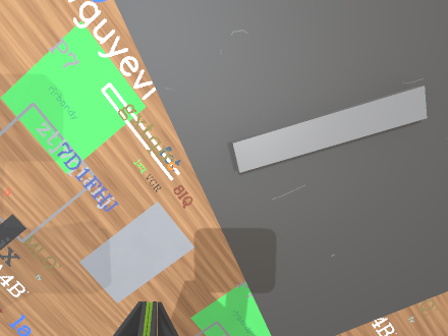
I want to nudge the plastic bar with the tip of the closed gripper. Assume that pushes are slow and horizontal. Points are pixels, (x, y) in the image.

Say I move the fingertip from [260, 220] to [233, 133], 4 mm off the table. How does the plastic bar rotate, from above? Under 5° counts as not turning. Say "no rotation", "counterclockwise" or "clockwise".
clockwise
